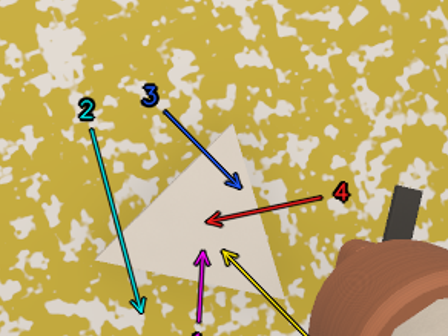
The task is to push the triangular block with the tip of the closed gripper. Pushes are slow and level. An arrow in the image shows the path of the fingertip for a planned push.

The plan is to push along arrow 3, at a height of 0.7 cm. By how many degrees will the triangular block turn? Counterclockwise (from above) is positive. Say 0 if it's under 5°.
-31
